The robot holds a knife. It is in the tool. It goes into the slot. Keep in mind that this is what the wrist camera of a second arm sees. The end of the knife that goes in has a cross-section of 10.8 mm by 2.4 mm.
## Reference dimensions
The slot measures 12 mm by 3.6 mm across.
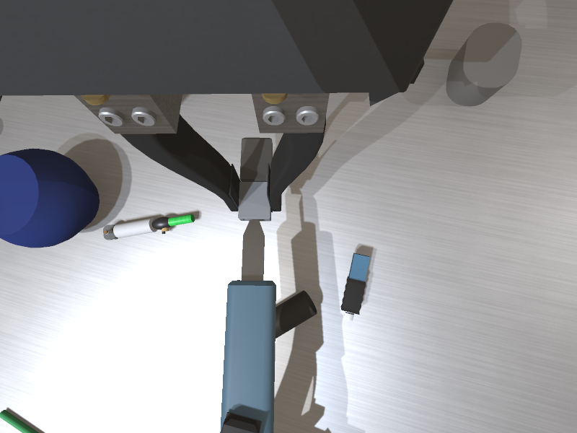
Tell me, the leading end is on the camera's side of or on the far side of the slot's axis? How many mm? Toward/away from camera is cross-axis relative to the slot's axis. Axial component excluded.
Hard to tell from this view: probably between 11.0 mm to the camera's side and 1.0 mm to the far side. A closer look or another angle would help.

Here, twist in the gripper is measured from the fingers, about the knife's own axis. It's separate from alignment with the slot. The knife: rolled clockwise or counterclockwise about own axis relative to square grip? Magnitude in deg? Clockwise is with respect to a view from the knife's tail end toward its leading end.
0.0°
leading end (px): (254, 220)
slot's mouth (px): (254, 219)
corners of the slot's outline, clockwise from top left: (242, 219), (266, 219), (266, 220), (243, 220)
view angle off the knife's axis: 79.9°
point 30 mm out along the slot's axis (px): (252, 279)
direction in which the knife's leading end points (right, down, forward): [0.01, -0.98, 0.19]

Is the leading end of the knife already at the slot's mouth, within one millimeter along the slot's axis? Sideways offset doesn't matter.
yes
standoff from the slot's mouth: 0.2 mm
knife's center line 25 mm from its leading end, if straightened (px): (252, 269)
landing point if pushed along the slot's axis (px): (254, 219)
